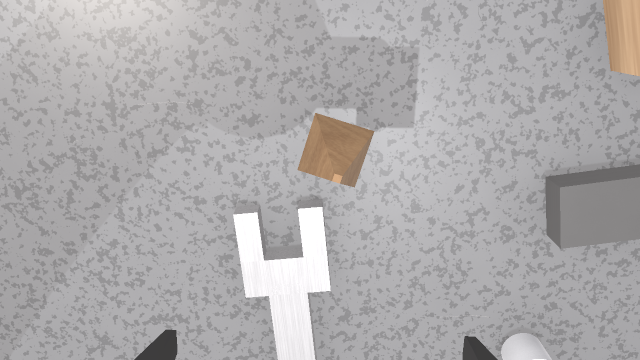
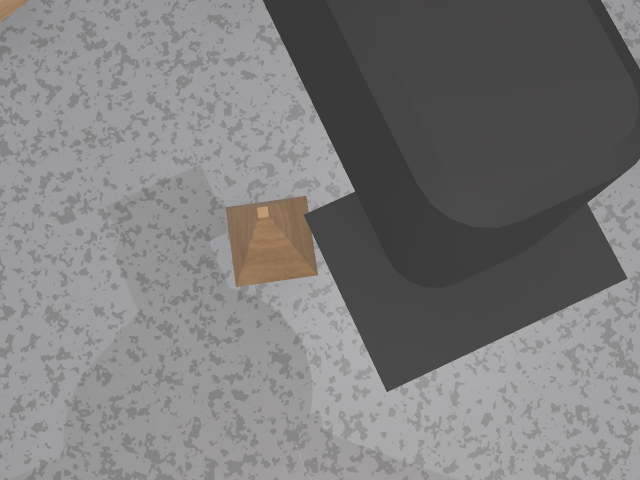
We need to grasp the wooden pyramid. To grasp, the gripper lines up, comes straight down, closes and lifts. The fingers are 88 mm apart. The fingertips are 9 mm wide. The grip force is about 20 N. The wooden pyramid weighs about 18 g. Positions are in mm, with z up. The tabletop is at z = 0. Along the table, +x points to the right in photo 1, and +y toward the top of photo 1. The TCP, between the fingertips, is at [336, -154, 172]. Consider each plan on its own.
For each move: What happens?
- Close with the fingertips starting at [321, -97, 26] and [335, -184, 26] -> It slips out as the fingers close.
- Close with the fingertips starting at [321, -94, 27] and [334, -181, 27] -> It slips out as the fingers close.
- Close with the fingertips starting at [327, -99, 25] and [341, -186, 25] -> It slips out as the fingers close.
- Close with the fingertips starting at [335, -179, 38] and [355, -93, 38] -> It's held firmly, and lifts cleanly.
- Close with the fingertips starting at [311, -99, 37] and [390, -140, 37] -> The fingers miss it, and close on air.
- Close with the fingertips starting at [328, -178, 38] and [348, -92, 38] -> It's held firmly, and lifts cleanly.
